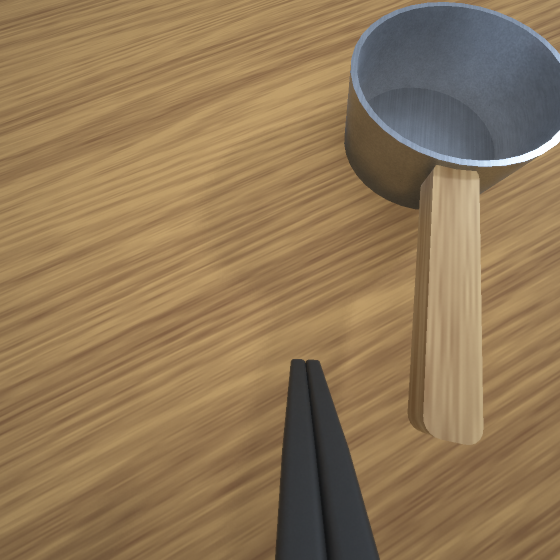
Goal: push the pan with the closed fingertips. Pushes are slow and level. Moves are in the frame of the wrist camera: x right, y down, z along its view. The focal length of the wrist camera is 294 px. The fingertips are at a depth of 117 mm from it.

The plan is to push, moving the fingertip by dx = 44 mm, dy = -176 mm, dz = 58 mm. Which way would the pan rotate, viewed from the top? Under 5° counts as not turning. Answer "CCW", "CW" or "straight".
CW

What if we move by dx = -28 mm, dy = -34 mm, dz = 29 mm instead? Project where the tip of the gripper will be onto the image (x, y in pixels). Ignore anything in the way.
(243, 279)
